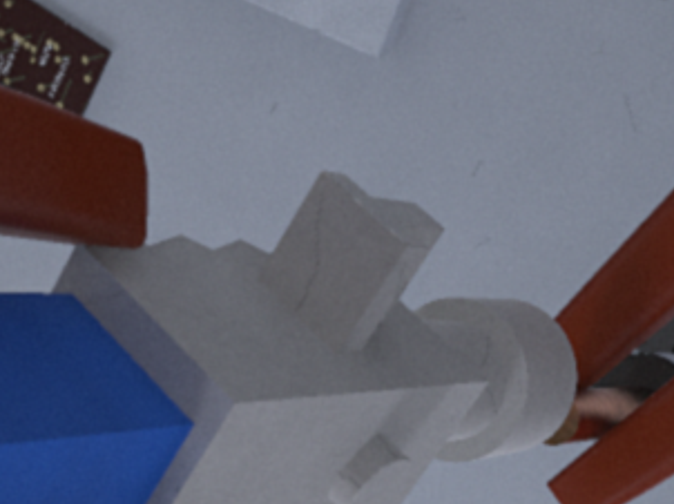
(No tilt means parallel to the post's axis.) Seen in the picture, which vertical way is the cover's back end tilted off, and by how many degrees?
Down, 2°

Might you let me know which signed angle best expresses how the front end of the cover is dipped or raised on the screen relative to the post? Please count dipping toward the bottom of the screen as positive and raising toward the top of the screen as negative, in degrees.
-2°

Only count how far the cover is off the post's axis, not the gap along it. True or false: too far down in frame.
False

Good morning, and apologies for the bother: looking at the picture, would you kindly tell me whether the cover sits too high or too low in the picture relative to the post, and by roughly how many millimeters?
Too high, by 4.2 mm

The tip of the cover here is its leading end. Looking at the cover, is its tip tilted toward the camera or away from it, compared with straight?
toward

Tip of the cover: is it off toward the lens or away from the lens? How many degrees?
Toward the lens, 4°

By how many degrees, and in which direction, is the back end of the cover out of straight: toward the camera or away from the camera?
4°, away from the camera

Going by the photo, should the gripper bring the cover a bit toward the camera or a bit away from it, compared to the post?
A bit away from the camera, 1.2 mm.

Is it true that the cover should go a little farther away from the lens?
Yes

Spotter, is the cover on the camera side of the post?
Yes
